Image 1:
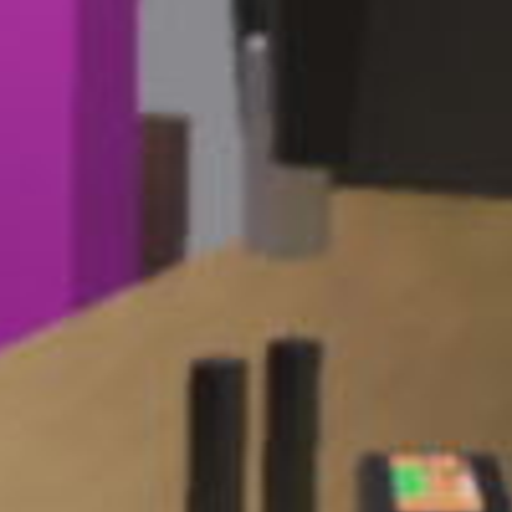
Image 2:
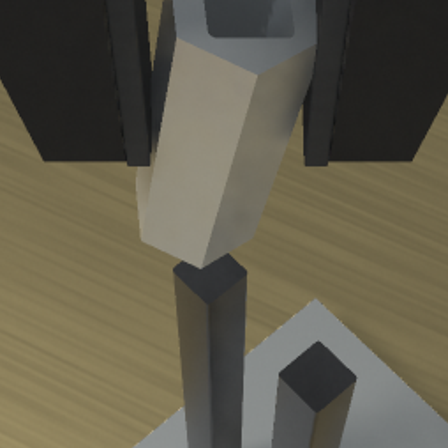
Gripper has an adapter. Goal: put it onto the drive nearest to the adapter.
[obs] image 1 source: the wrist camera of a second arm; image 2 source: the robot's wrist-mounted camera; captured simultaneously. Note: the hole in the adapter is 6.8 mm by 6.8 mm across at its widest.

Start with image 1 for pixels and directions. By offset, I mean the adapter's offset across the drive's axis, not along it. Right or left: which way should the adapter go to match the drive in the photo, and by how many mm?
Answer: Right, 1 mm
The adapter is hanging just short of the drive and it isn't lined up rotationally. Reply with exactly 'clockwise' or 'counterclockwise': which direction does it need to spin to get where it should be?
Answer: counterclockwise
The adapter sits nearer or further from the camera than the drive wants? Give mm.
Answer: Further, 1 mm.
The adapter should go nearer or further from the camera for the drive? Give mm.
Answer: Nearer, 1 mm.
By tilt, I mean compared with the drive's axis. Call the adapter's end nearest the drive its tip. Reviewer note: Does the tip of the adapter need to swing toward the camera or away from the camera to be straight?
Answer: The tip needs to swing 9° toward the camera.
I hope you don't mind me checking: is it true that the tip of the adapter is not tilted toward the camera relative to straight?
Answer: Yes
